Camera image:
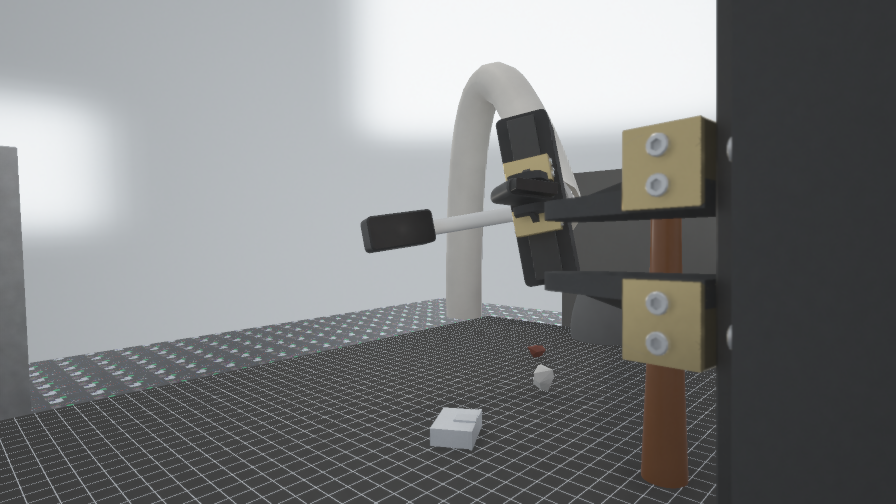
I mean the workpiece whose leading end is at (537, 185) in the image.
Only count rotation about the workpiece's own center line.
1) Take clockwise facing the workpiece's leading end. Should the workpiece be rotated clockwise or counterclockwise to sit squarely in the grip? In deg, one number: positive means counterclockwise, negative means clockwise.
16

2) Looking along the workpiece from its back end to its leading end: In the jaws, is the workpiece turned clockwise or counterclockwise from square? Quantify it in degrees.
Counterclockwise, 16°
